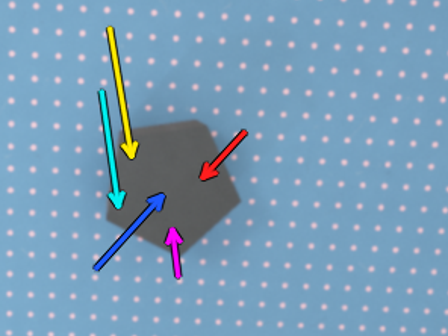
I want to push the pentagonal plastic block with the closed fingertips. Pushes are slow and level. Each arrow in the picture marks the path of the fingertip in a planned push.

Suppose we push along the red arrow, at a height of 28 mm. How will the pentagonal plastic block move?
It slides, and turns clockwise by about 15° (seen from above).
